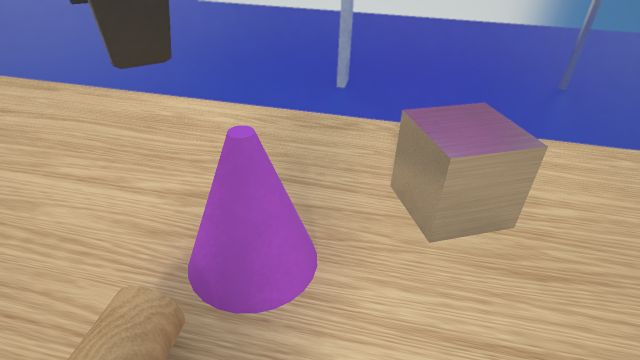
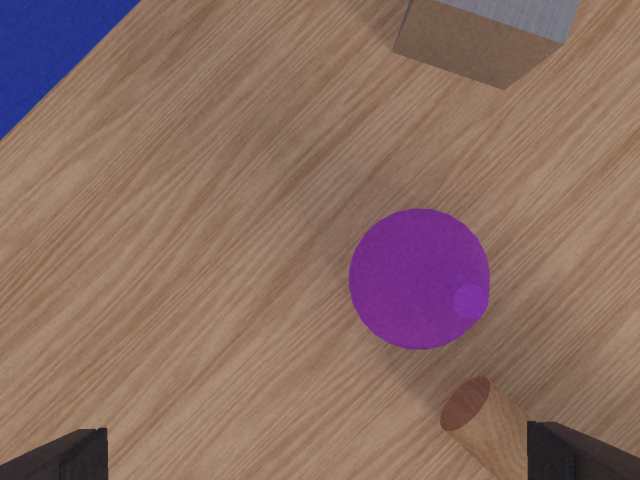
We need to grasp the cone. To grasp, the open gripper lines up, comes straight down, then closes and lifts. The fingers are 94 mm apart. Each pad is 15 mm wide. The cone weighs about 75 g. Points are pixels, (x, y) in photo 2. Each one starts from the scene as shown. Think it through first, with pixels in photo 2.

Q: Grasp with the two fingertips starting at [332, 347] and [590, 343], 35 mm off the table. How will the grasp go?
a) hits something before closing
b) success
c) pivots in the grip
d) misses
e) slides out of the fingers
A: Way in: clear.
The fingers overlap it by 12 mm from their tips.
They meet a corner or a slope.
That's too steep for friction to hold.
Answer: e

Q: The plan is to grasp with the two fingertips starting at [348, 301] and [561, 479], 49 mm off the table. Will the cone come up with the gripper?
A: Way in: clear.
Between the pads: nothing. They close 4 mm to the side of it.
Answer: No.

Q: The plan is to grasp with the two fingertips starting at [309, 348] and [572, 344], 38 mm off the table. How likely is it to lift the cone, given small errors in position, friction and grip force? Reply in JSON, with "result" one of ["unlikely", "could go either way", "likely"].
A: Way in: clear.
The fingers overlap it by 11 mm from their tips.
They meet a corner or a slope.
That's too steep for friction to hold.
Answer: {"result": "unlikely"}

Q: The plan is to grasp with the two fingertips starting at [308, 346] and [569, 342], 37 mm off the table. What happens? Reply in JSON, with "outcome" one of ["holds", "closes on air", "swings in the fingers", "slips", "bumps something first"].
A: Way in: clear.
The fingers overlap it by 13 mm from their tips.
They meet a corner or a slope.
That's too steep for friction to hold.
Answer: {"outcome": "slips"}

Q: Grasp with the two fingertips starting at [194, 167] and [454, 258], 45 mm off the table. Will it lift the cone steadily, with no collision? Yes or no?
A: Way in: a finger hits the cone at [476, 284].
Answer: No

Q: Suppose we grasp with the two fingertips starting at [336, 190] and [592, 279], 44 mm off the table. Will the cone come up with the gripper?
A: Way in: clear.
The fingers overlap it by 5 mm from their tips.
They only catch its edge, so the first finger pushes it aside.
Answer: No.

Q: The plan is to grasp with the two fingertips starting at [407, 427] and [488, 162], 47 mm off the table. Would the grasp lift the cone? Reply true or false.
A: Way in: clear.
The fingers overlap it by 23 mm from their tips.
Width at the pads: 26 mm
Once gripped, the pads press on it about 20° from head-on.
Weight: about 75 g
Center of mass: [430, 284], 0 mm horizontally from the middle of where it's gripped
The pads can hold that.
Answer: true

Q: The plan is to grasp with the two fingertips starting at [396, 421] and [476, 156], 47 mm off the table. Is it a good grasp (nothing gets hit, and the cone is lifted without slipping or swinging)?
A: Way in: clear.
The fingers overlap it by 23 mm from their tips.
Width at the pads: 26 mm
Once gripped, the pads press on it about 20° from head-on.
Weight: about 75 g
Center of mass: [430, 284], 4 mm horizontally from the middle of where it's gripped
The pads can hold that.
Answer: Yes
